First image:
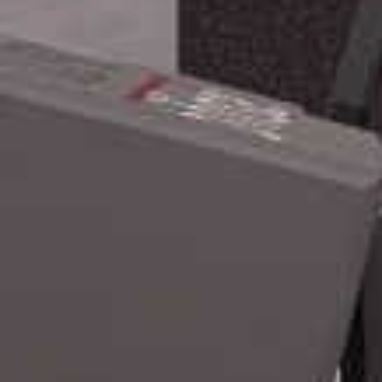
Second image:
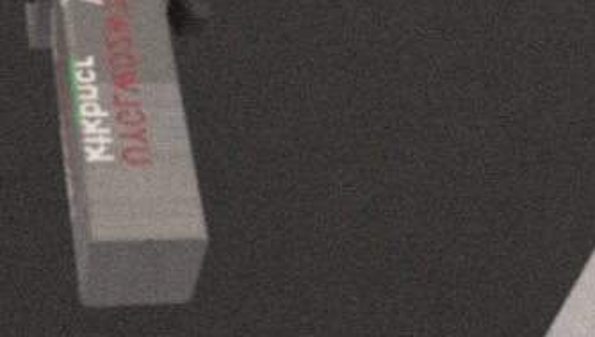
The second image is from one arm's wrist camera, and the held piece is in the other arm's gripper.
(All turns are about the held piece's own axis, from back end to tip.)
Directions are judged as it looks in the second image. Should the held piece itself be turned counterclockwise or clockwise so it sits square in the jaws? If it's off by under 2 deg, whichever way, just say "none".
Clockwise
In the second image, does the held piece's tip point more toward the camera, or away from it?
Toward
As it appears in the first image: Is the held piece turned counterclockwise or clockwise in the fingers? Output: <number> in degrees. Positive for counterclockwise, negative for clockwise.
-15.7
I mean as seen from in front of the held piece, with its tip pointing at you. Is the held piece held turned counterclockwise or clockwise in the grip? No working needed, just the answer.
Counterclockwise
